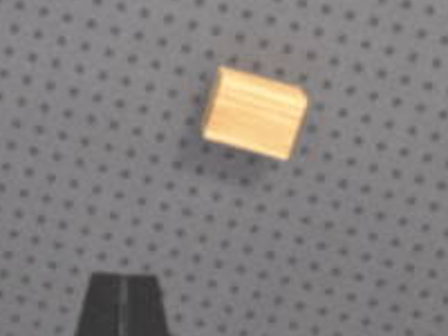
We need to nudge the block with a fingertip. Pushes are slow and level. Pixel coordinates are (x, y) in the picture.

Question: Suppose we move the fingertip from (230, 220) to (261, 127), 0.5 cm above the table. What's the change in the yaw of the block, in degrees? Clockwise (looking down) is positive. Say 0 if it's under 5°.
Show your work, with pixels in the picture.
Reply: In the picture, it goes mostly up.
The center of mass is at (252, 112).
The push's line passes right of the center of mass.
Pushing up, right of the center of mass, turns it counterclockwise.
Answer: -16
